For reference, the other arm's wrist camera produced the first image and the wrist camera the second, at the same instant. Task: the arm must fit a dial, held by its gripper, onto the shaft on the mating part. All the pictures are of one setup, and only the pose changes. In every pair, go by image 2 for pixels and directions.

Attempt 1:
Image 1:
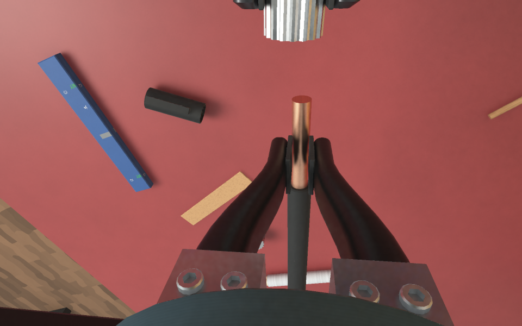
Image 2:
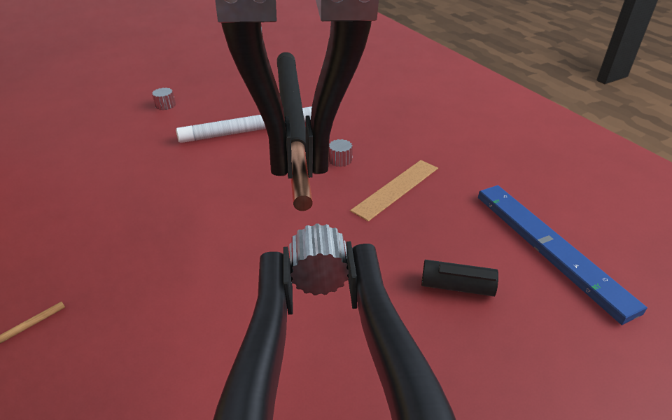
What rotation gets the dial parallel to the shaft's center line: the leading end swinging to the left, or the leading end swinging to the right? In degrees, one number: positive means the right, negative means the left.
-2
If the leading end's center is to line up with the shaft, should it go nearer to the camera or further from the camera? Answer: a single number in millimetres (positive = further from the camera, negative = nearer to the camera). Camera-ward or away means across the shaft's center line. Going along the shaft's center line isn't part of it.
-2
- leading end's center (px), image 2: [317, 245]
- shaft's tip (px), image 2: [303, 203]
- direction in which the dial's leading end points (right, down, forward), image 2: [-0.09, -0.62, 0.78]

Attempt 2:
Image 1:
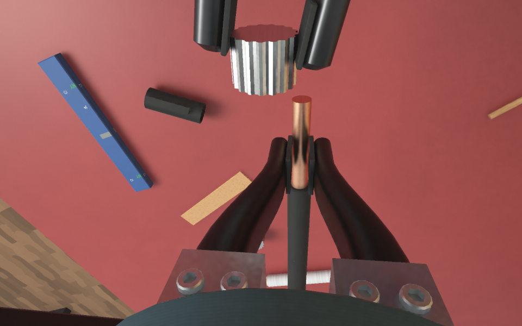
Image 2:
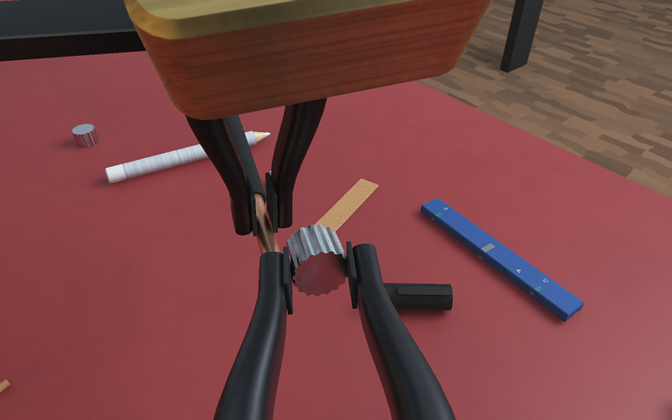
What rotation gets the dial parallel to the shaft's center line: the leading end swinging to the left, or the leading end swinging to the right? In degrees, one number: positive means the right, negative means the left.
-2
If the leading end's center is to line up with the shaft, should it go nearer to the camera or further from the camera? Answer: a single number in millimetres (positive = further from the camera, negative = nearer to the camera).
13
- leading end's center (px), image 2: [311, 246]
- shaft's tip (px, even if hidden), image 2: [273, 262]
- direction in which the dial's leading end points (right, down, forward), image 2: [-0.27, -0.57, 0.78]

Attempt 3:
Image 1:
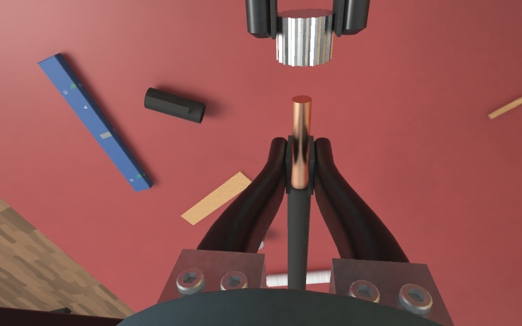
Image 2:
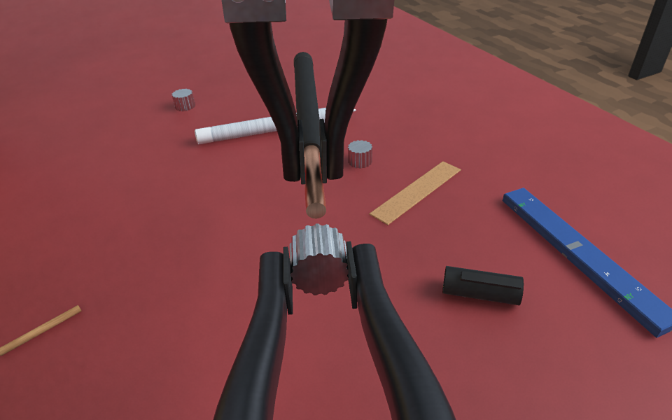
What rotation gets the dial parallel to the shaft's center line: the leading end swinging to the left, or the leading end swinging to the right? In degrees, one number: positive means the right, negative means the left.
0
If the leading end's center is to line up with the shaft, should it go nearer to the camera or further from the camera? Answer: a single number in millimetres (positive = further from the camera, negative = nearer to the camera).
-4
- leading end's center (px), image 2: [317, 245]
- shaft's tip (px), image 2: [316, 210]
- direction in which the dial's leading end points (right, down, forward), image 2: [-0.09, -0.62, 0.78]
